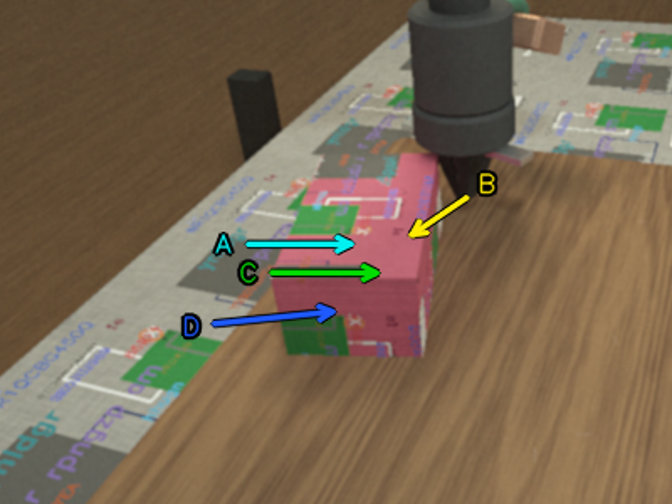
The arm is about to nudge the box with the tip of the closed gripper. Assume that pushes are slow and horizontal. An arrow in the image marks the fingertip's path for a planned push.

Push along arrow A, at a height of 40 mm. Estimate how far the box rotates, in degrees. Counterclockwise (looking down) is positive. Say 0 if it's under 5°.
16
